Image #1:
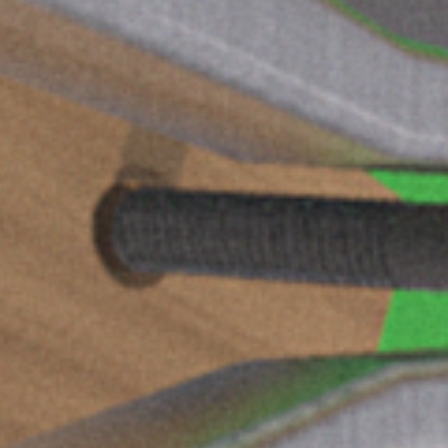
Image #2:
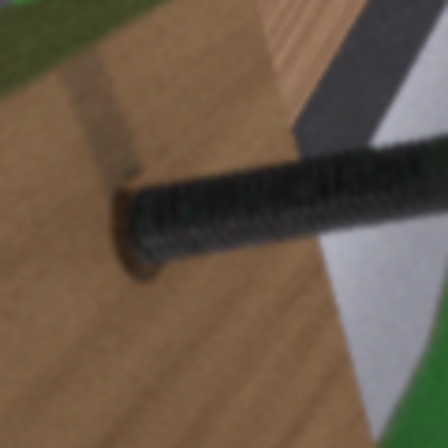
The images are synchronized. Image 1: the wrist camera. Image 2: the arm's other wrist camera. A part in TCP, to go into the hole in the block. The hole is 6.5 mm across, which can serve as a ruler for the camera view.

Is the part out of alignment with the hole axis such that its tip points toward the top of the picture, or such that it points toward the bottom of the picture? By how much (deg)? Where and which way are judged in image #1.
Up, 2 degrees
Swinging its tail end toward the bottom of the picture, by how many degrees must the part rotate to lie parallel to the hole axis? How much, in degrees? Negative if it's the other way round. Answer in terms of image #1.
-2
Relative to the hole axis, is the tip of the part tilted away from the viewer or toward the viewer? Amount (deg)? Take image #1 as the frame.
Toward, 1 degree
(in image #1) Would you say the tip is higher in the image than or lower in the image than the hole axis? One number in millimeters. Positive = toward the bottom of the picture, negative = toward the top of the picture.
0.1
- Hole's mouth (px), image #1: (138, 227)
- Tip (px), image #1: (141, 228)
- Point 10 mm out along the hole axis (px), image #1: (254, 228)
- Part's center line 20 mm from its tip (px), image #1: (381, 243)
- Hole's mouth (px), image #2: (141, 224)
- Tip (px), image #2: (144, 225)
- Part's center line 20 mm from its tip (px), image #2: (403, 180)
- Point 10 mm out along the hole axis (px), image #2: (267, 199)
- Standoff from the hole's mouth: 0.3 mm
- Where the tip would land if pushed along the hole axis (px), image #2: (141, 225)
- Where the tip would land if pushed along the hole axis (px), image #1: (138, 228)
